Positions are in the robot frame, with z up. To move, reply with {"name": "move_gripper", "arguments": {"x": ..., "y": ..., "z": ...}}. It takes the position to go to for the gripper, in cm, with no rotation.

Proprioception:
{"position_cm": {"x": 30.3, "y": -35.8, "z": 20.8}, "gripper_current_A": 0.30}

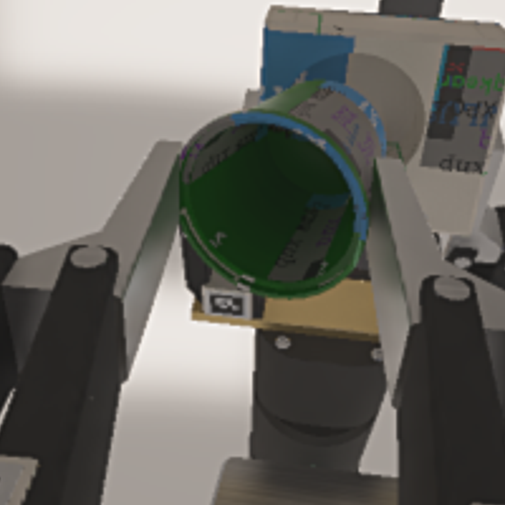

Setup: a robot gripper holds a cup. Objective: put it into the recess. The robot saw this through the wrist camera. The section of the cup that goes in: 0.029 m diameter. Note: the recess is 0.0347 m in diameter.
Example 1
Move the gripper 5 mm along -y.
{"name": "move_gripper", "arguments": {"x": 30.3, "y": -36.3, "z": 20.8}}
